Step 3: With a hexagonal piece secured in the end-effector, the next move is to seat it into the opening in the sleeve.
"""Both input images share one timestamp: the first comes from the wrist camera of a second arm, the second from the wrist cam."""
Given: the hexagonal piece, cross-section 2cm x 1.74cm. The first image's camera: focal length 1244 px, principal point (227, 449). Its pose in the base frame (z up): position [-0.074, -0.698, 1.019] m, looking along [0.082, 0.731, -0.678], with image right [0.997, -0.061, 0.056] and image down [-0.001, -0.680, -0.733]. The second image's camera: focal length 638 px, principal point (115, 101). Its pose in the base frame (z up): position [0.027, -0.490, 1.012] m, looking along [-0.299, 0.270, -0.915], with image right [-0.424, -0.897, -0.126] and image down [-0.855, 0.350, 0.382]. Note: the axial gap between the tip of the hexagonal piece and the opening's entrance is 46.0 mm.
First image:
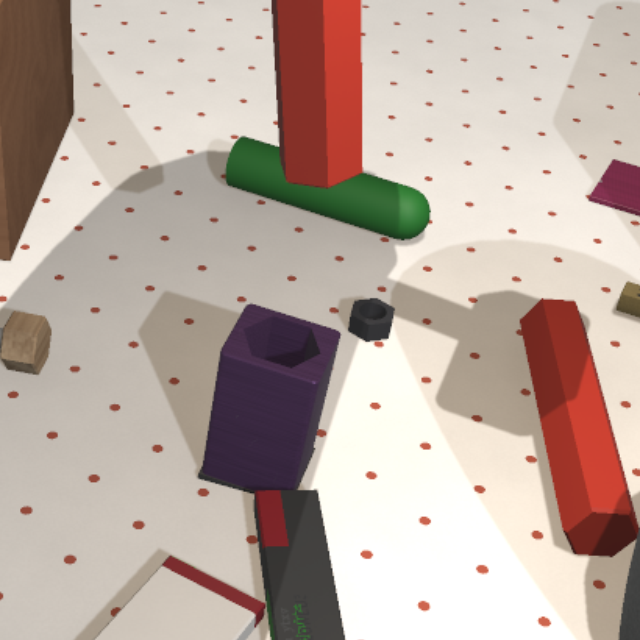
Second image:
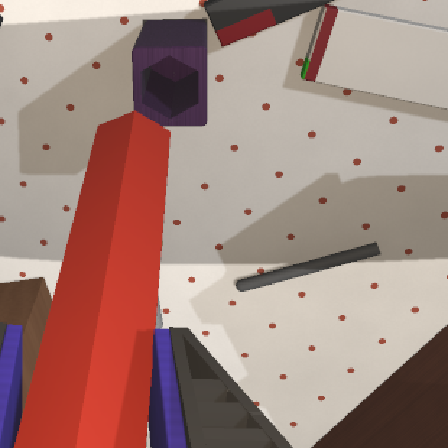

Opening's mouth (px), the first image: (281, 341)
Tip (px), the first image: (320, 169)
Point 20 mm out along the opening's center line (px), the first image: (294, 276)
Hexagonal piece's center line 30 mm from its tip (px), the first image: (316, 42)
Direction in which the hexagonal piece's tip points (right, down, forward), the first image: [0.08, 0.76, 0.64]
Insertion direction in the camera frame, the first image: [-0.13, 0.71, 0.69]
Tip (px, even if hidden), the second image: (133, 143)
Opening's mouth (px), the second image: (169, 87)
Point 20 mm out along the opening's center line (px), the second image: (166, 108)
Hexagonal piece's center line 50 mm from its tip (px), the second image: (107, 304)
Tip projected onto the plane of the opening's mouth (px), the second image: (148, 88)
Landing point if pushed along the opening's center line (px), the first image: (288, 326)
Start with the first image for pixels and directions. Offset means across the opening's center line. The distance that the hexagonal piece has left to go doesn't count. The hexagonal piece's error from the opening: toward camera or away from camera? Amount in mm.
Away from camera, 6.3 mm.
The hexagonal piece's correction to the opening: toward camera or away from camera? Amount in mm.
Toward camera, 6.3 mm.
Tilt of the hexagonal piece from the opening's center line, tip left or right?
Right
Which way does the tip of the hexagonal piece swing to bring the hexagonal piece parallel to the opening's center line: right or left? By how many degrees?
Left, 12°
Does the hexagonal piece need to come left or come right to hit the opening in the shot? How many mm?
Left, 1.0 mm
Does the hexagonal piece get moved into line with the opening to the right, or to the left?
left
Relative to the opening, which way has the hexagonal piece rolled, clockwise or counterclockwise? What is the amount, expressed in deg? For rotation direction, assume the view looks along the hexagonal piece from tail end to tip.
Clockwise, 5°
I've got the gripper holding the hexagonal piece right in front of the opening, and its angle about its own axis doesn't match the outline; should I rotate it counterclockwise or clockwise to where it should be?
Rotate it 5° counterclockwise.
